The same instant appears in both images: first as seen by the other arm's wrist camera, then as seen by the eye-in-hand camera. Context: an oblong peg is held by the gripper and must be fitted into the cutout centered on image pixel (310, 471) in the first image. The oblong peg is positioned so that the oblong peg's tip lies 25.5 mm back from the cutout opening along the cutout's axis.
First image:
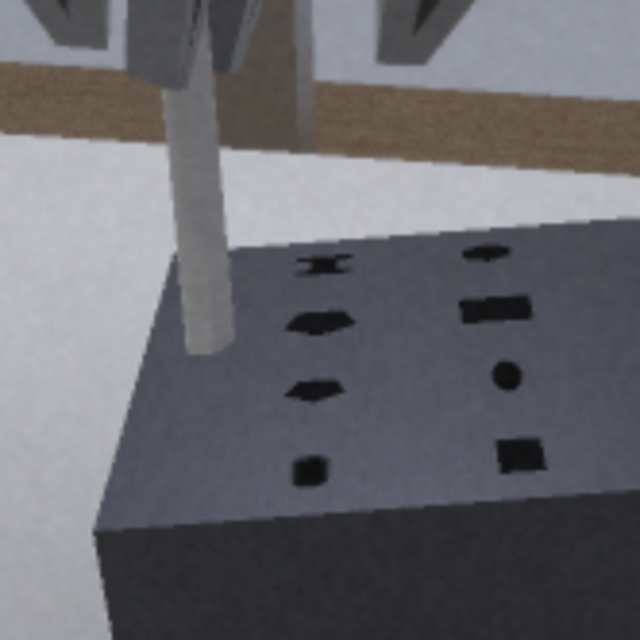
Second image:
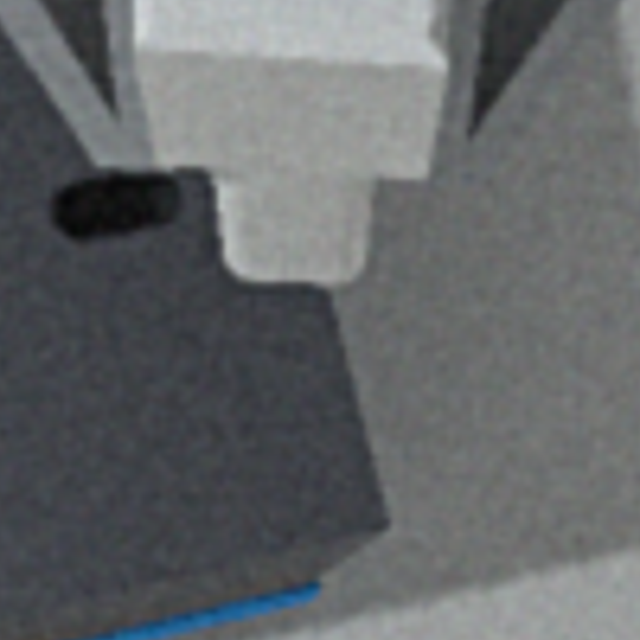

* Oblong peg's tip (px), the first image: [211, 345]
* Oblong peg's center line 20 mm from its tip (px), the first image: [198, 208]
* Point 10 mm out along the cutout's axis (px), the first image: [303, 412]
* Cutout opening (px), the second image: [118, 202]
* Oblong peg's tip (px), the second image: [294, 251]
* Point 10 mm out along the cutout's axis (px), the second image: [126, 174]
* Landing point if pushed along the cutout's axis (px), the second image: [258, 312]
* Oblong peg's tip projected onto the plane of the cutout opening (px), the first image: [232, 502]
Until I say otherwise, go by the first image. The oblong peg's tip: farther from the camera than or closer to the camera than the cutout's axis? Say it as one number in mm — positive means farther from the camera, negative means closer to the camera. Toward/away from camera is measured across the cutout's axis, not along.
-8
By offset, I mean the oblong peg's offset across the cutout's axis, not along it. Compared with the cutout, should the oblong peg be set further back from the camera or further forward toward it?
Further back
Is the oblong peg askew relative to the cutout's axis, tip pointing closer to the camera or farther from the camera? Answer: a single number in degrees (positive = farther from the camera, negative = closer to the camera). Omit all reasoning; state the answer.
-7
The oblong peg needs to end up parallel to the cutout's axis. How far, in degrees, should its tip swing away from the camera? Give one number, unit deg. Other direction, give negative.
+7
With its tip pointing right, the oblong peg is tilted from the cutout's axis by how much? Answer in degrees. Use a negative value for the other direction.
-3
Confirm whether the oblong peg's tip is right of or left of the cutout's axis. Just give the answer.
Left
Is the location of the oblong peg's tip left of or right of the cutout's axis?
Left
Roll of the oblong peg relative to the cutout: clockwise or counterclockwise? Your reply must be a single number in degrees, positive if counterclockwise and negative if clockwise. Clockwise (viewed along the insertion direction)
-16
